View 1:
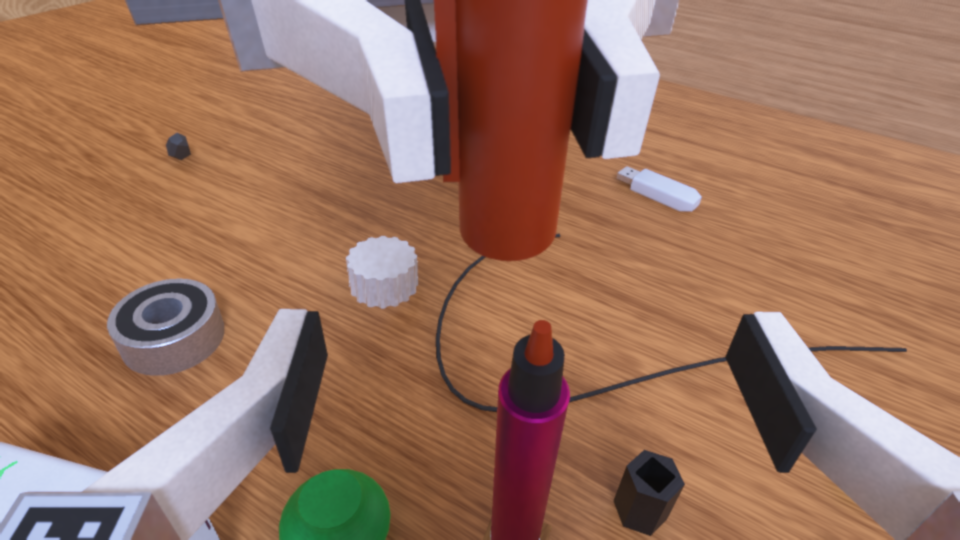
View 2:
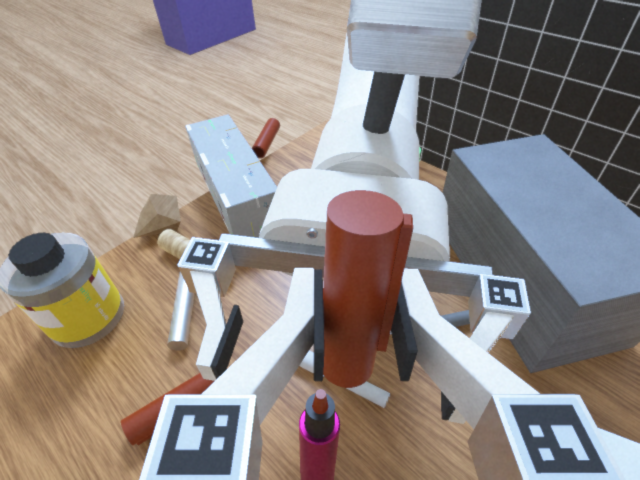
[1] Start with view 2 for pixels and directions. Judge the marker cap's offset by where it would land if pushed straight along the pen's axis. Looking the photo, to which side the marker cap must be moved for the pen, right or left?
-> Left
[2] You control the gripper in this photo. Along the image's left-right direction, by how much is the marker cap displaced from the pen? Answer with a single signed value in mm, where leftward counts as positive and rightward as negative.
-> -7.5 mm
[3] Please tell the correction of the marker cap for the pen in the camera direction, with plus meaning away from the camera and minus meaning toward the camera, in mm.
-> +2.4 mm
